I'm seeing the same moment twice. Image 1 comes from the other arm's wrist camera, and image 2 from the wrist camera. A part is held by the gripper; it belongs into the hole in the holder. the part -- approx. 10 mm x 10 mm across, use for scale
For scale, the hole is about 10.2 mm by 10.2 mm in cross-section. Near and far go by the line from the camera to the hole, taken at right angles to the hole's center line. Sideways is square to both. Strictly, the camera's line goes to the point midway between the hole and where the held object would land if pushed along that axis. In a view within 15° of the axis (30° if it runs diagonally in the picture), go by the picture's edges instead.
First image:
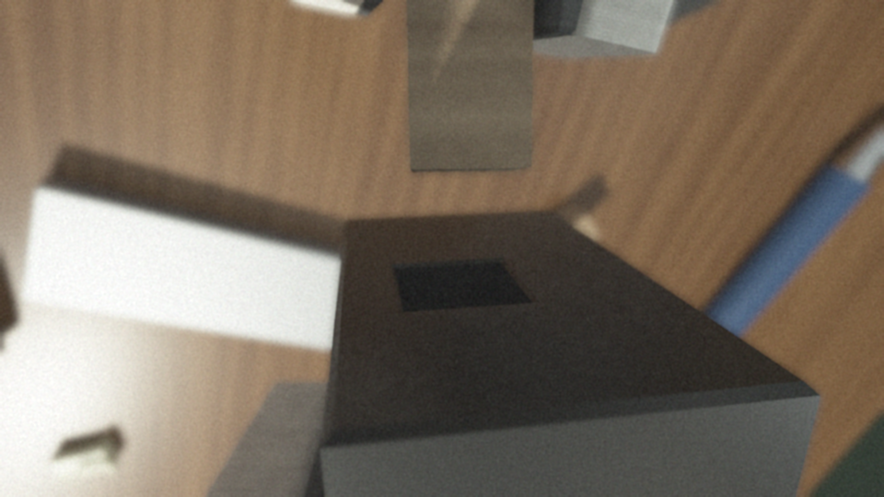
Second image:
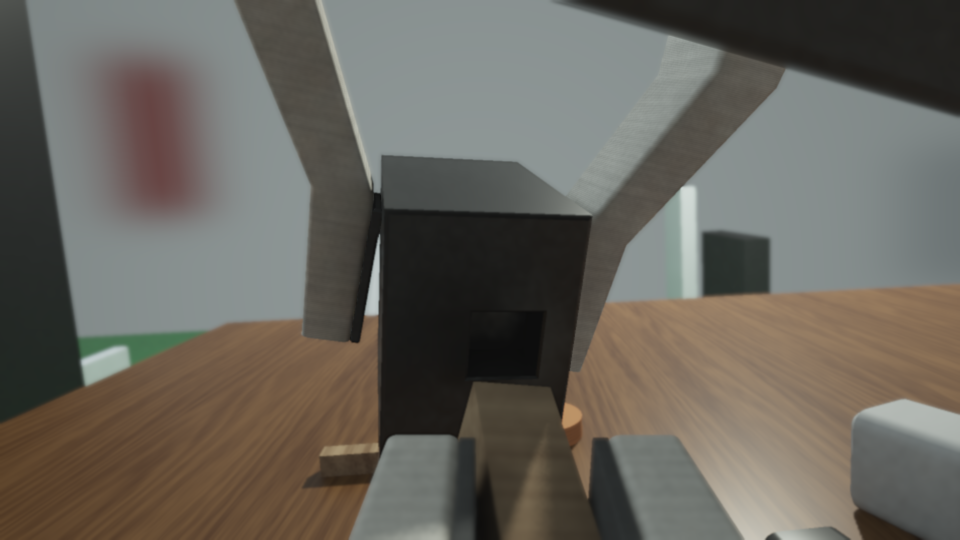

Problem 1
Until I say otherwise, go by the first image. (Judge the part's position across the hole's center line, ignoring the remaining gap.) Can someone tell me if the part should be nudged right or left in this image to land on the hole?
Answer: It should be nudged left.
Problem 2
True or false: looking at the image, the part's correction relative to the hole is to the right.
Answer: False
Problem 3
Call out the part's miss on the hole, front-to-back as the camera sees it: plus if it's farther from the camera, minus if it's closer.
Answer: +5.5 mm
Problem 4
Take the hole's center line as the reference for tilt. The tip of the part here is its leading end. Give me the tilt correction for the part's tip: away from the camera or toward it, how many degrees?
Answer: Away from the camera, 12°
